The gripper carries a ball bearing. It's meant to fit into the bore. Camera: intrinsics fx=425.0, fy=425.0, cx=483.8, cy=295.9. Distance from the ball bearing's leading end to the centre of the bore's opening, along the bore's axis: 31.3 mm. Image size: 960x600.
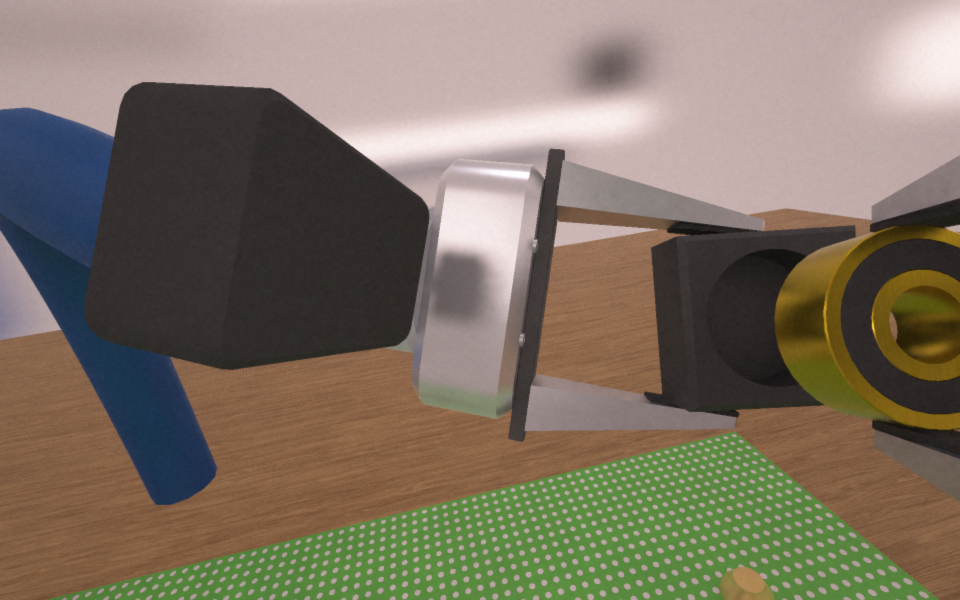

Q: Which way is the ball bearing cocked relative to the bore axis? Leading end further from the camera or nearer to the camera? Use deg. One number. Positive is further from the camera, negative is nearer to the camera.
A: -1

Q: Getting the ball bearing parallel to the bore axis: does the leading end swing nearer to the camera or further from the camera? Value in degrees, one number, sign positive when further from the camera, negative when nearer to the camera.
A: 1
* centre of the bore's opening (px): (776, 317)
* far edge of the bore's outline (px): (847, 318)
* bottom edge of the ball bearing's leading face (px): (870, 418)
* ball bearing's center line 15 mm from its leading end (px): (926, 324)
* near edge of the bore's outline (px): (706, 315)
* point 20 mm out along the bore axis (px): (825, 317)
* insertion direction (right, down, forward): [0.03, 0.04, 1.00]
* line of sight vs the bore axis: 33°
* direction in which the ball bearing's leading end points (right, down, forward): [0.01, 0.12, 0.99]
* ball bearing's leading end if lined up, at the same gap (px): (860, 318)
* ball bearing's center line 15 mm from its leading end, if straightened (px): (924, 329)
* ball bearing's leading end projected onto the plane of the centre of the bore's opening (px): (778, 324)
